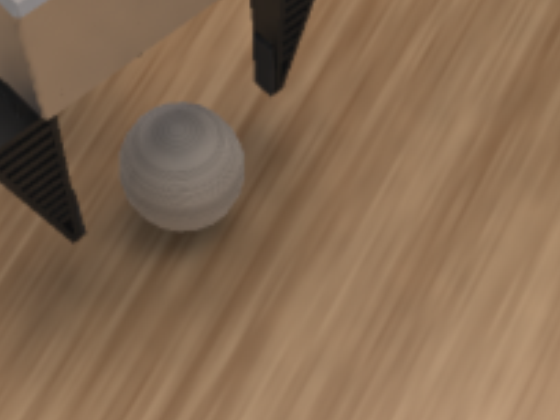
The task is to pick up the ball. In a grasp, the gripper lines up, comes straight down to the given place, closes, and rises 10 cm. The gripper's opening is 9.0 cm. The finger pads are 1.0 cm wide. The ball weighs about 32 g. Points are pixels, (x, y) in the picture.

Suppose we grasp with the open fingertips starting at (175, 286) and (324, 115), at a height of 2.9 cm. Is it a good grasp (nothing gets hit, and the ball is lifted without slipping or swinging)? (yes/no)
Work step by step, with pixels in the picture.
Way in: clear.
Between the pads: nothing. They close 0.5 cm to the side of it.
Answer: no
